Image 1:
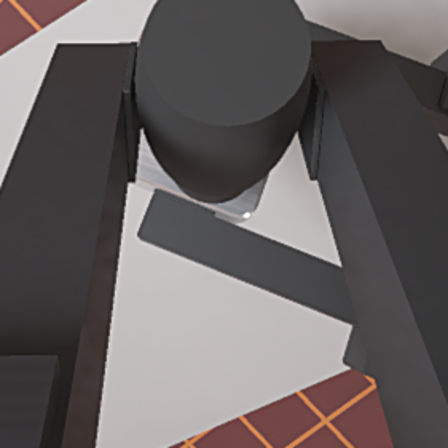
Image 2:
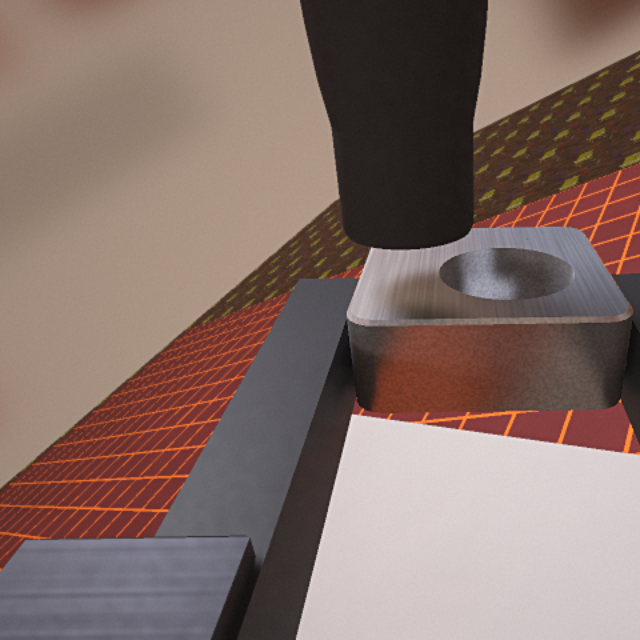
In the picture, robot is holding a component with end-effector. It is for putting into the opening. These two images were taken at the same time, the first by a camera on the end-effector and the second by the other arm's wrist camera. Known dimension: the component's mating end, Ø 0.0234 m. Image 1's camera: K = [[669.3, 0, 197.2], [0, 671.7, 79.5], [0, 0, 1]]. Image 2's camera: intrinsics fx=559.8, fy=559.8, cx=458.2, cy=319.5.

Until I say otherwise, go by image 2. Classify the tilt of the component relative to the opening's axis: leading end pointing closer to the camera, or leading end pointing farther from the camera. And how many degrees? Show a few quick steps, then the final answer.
If it were straight, the component would be seen about 72° from end-on
It's seen about 73° from end-on
Its tail end leans 73 - 72 = 1° farther from the camera, so its leading end points closer to the camera
Answer: 1 deg closer
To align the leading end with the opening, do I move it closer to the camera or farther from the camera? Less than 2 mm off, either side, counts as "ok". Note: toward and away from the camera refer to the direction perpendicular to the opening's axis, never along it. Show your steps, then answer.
Image 2: leading end at [409, 229], opening at [506, 271]
Image 1: leading end at [213, 159], opening at [217, 100]
Let g be the gap along the axis, d the offset away from image 2's camera, and s the offset to the right in image 2
s ≈ -18.2 mm
In image 2 it looks 7.2 mm out along the axis: 0.92 g + 0.38 d + 0.03 s = 7.2
In image 1 it looks 1.0 mm across the axis (right is positive): -0.97 d + 0.23 s = 1.0
Solving: g = 10.6 mm, d = -5.3 mm
Answer: farther
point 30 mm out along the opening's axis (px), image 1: [221, 67]
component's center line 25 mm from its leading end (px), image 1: [215, 139]
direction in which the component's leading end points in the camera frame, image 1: [0.00, 0.29, 0.96]
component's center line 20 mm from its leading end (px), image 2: [402, 111]
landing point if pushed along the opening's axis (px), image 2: [412, 283]
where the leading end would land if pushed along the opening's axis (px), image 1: [211, 166]
